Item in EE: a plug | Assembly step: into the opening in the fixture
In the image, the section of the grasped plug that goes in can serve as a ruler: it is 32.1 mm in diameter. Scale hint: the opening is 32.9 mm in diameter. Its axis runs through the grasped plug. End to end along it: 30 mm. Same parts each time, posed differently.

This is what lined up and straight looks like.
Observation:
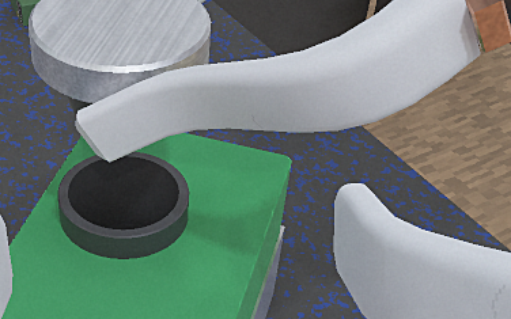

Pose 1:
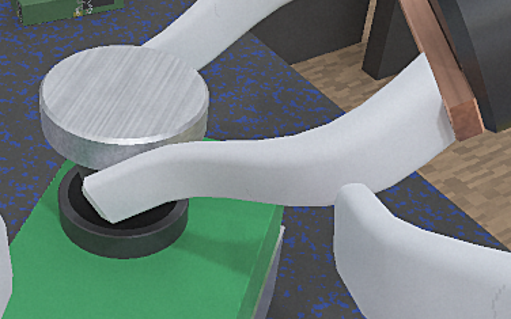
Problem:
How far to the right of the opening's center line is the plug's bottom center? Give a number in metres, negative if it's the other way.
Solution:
0.000
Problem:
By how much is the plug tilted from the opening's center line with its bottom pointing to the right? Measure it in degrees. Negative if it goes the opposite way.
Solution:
-0.9
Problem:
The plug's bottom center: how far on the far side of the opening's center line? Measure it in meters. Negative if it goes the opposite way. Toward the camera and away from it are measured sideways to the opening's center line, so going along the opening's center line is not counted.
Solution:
0.000
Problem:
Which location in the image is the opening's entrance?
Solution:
[123, 191]
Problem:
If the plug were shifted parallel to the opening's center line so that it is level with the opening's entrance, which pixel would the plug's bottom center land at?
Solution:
[124, 191]
